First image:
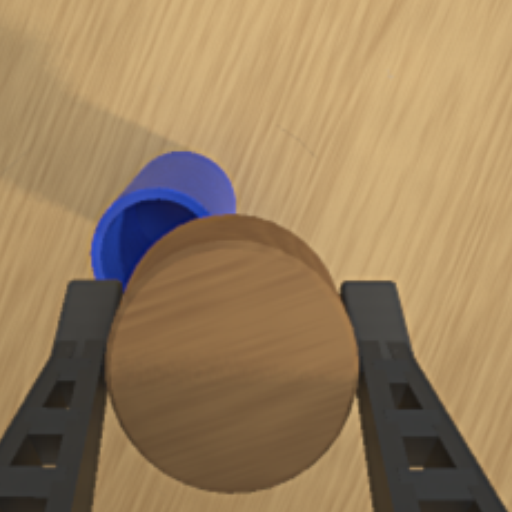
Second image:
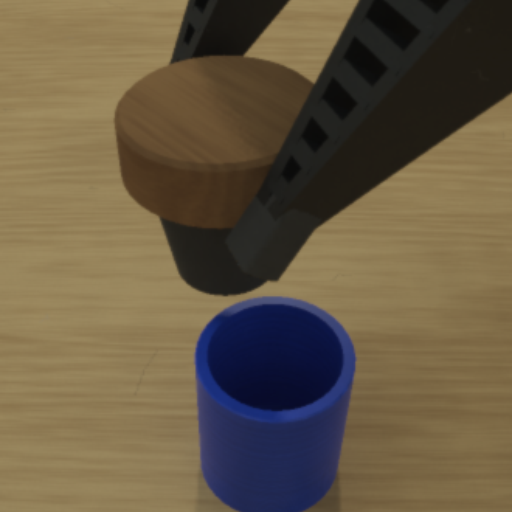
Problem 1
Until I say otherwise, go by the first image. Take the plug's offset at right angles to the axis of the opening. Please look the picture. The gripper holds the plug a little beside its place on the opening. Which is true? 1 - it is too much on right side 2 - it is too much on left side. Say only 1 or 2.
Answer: 1
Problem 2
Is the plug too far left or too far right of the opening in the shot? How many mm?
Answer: Right, 16.7 mm
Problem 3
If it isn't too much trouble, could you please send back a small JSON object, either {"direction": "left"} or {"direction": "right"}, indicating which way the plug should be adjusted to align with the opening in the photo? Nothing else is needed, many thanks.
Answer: {"direction": "left"}
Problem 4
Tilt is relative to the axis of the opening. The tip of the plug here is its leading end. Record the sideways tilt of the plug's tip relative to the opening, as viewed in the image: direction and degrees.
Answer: Left, 4°
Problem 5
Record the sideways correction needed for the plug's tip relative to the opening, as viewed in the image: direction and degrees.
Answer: Right, 4°
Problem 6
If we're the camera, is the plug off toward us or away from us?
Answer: toward us
